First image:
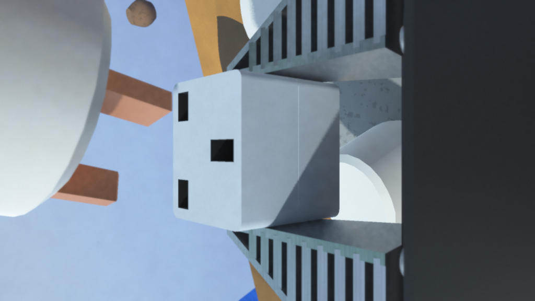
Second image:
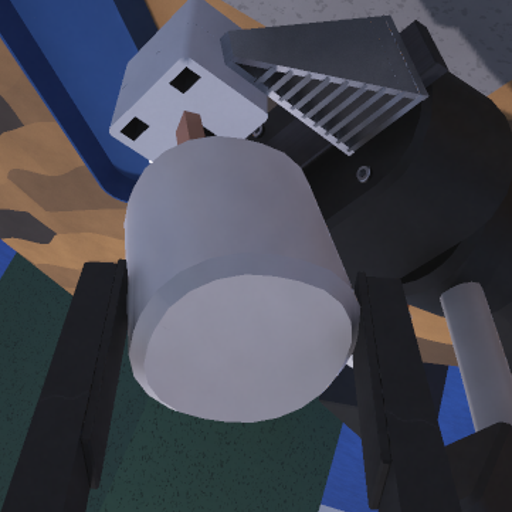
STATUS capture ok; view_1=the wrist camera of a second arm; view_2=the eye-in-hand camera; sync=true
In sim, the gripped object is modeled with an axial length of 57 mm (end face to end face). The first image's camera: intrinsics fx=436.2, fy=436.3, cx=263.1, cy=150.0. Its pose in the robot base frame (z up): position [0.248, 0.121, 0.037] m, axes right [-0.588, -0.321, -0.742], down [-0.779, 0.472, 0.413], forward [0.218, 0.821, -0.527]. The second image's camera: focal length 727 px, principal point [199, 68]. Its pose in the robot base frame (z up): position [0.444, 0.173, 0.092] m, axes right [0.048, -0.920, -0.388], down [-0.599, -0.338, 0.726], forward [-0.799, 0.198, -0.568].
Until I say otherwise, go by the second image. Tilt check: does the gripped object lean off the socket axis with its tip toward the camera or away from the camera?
Away
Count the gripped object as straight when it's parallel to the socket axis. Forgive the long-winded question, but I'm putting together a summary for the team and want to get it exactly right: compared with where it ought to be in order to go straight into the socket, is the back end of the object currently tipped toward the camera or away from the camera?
Toward
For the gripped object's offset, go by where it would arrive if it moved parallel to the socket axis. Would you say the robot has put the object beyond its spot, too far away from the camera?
No
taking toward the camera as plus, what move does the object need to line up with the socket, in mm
-1.6 mm
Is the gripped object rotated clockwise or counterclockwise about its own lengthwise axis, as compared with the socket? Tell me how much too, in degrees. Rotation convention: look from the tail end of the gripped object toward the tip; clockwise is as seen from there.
Counterclockwise, 19.3°
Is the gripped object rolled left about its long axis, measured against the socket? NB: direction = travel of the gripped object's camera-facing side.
Yes
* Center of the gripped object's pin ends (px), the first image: [141, 124]
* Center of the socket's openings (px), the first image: [203, 150]
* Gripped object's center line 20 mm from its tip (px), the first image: [35, 93]
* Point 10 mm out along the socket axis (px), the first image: [164, 150]
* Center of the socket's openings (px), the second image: [187, 124]
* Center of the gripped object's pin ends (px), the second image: [208, 168]
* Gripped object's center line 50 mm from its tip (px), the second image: [242, 321]
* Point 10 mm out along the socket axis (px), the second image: [183, 149]
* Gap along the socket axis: 17.8 mm
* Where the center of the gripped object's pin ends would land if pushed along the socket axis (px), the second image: [213, 122]
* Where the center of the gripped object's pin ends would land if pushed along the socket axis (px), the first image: [215, 127]
